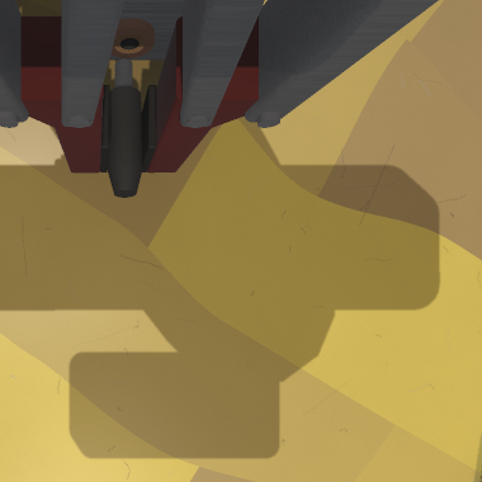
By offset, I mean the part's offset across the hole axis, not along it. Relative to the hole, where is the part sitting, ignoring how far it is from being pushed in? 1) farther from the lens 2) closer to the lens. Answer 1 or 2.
1
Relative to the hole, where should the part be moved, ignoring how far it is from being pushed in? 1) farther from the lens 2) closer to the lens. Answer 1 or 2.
2
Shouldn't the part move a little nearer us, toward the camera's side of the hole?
Yes
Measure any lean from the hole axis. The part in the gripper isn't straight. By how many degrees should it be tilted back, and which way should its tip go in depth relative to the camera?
5°, tip toward the camera
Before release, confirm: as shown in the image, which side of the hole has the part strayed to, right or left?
Left
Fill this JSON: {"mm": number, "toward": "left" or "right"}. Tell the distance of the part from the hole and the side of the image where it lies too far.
{"mm": 1.9, "toward": "left"}
